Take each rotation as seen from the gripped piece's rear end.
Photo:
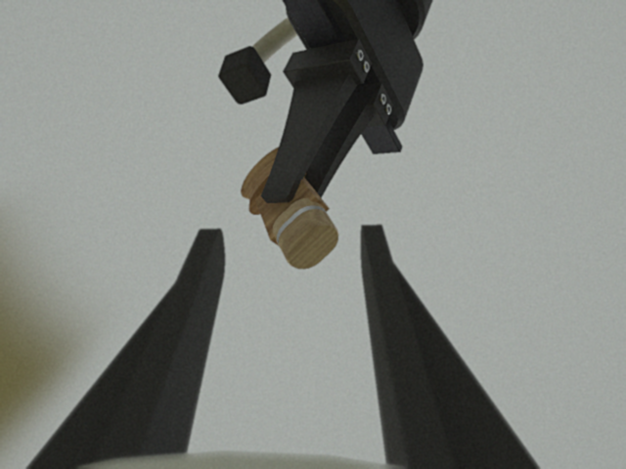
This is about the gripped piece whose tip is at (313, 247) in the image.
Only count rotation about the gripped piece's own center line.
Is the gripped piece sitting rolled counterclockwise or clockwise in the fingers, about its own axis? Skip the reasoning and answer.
clockwise
